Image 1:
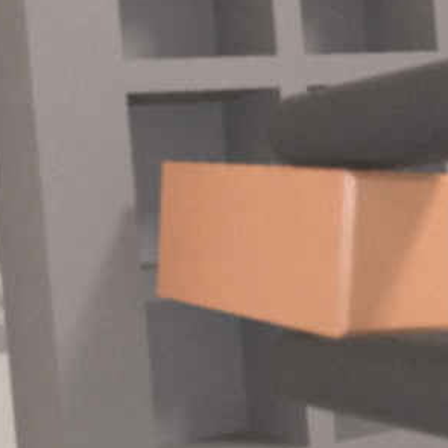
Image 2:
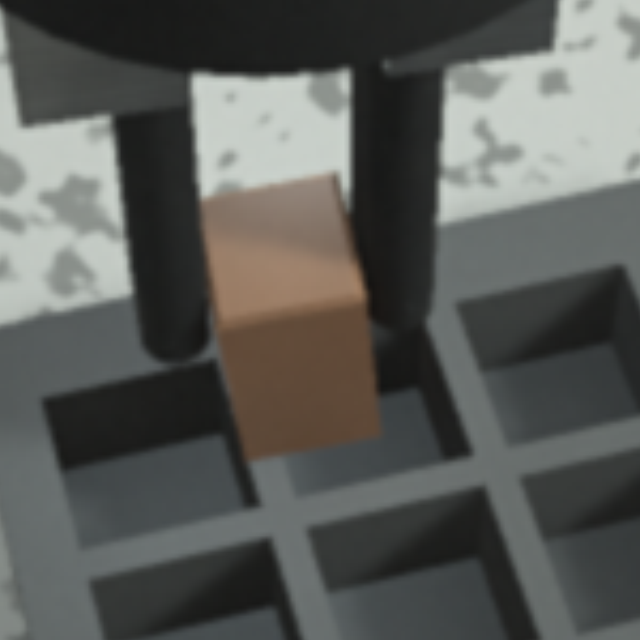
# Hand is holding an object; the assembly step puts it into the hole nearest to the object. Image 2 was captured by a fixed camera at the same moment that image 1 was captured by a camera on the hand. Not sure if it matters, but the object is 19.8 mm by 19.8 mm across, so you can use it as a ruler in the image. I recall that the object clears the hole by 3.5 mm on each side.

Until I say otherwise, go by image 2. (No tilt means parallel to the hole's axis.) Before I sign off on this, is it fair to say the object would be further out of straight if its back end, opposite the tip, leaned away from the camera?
No

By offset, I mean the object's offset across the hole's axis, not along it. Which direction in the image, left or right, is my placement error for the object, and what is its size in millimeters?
Left, 8.4 mm

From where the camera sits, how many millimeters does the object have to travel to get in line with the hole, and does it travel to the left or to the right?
8.4 mm, to the right

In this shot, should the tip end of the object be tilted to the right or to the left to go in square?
It should be tilted to the left.

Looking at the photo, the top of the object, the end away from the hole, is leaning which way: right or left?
left

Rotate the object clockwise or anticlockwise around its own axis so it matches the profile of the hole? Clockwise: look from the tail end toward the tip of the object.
anticlockwise

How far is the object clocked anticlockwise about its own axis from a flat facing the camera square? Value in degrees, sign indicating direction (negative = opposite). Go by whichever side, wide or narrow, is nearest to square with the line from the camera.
+1.0

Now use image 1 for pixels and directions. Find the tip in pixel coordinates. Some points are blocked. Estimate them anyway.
[212, 228]

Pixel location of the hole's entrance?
[212, 175]

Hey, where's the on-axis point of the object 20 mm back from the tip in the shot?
[291, 239]

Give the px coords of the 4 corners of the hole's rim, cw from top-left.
[125, 93], [280, 86], [293, 252], [141, 269]

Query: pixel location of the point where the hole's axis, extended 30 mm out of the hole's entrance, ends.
[313, 163]

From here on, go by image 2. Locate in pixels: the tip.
[302, 391]

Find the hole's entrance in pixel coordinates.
[360, 402]

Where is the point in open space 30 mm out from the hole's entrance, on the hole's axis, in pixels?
[362, 281]

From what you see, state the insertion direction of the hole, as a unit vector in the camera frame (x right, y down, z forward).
[0.03, 0.51, 0.86]

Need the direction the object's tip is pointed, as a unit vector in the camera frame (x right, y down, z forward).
[0.09, 0.38, 0.92]

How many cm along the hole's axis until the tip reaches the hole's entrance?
0.29 cm

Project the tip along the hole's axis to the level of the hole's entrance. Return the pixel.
[302, 402]

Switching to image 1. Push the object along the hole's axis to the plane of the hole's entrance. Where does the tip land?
[204, 228]
